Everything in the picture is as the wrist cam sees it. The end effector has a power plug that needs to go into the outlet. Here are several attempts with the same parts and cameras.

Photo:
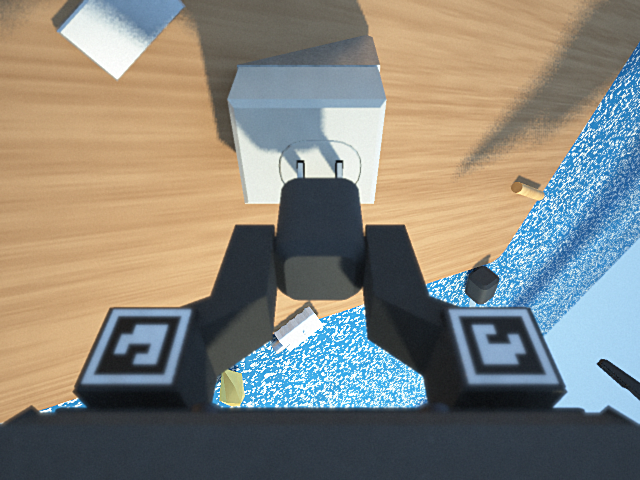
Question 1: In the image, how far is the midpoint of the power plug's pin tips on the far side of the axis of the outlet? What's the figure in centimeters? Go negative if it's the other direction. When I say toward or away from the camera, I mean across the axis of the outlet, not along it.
0.0
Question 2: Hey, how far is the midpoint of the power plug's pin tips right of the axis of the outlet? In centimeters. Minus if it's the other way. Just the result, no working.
0.0
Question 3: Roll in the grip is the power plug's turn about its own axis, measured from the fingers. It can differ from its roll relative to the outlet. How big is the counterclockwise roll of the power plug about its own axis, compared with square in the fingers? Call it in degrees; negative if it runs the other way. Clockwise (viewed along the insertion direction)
0
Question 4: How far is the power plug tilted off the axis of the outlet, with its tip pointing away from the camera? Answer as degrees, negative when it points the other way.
0
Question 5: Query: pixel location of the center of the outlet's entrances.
(319, 169)

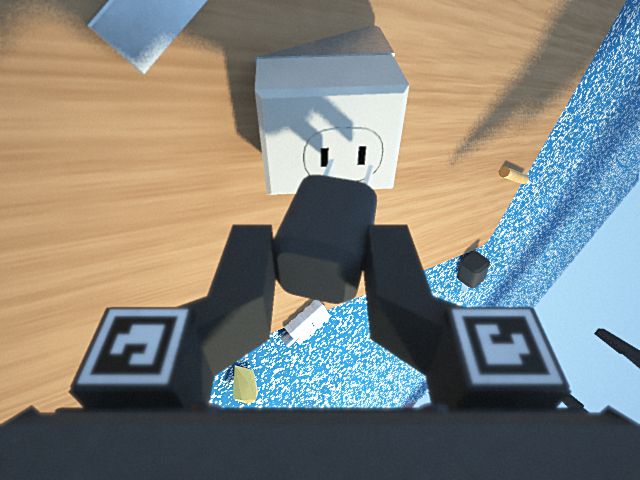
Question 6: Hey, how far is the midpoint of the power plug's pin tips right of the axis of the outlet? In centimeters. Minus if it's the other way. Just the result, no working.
+0.2
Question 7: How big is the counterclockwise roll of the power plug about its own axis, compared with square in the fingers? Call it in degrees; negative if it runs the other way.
0
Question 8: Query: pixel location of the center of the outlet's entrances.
(343, 156)

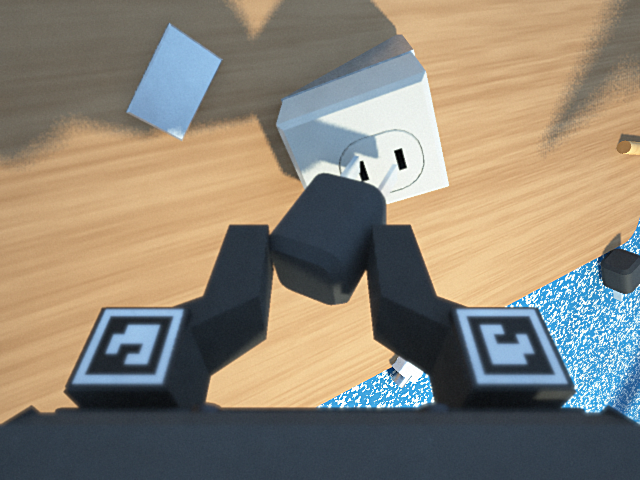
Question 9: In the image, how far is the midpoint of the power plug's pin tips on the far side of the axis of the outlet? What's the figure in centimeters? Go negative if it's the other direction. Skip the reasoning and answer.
-0.2
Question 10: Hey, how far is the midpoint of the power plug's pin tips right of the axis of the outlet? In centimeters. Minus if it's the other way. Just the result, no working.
-0.2
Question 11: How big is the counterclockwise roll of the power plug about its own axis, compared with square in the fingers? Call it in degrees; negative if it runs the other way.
+8
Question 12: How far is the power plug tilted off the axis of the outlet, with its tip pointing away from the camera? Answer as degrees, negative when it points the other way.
-7
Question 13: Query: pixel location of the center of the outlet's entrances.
(381, 165)

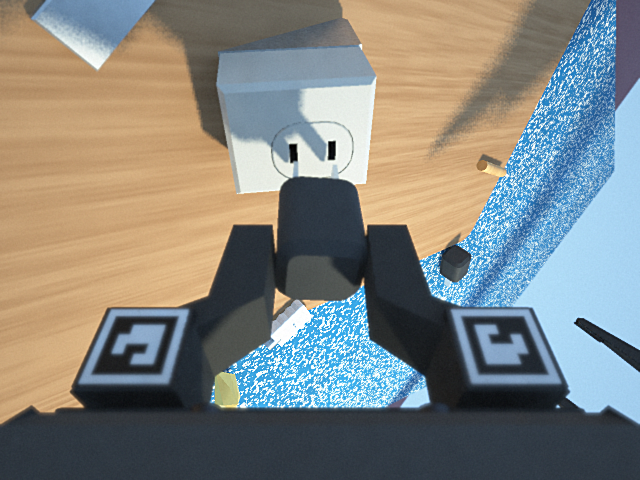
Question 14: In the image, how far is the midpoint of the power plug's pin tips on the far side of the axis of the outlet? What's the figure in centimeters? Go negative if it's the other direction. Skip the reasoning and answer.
+0.4
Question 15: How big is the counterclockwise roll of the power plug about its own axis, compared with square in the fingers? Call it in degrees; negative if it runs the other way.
-7
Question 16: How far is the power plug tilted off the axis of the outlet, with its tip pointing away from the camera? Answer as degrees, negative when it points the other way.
+1
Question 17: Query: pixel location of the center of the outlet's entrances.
(312, 152)

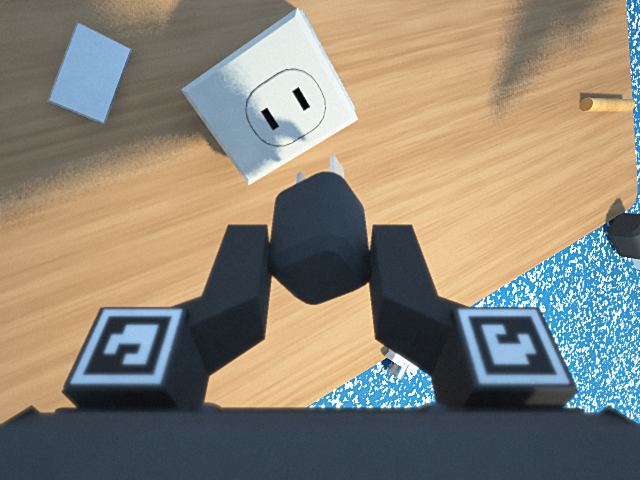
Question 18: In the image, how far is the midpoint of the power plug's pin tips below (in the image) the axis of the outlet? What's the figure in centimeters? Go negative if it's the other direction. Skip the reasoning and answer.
+1.7
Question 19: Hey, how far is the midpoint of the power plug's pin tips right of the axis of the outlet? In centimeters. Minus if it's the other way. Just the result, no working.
+1.2
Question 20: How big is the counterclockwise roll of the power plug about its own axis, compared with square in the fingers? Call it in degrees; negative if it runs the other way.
+32
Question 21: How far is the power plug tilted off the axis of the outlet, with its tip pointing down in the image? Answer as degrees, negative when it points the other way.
-18
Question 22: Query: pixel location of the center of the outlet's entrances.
(285, 109)
